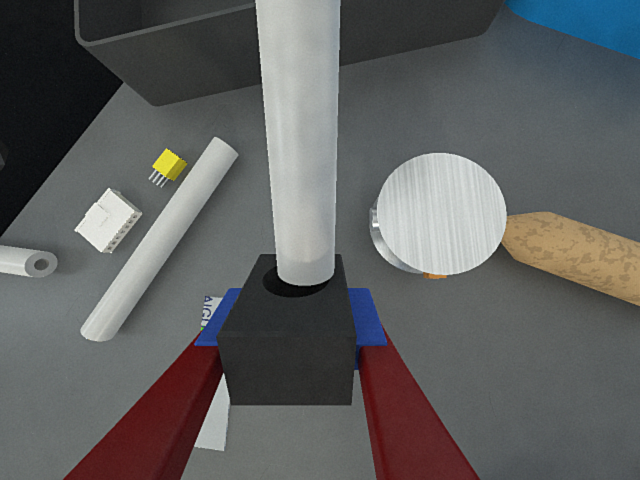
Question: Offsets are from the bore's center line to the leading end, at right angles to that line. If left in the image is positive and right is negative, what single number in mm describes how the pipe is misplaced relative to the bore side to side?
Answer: -2.9 mm

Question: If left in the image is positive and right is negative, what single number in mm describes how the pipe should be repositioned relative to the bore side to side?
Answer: +2.9 mm

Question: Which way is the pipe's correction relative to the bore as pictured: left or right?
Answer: Left
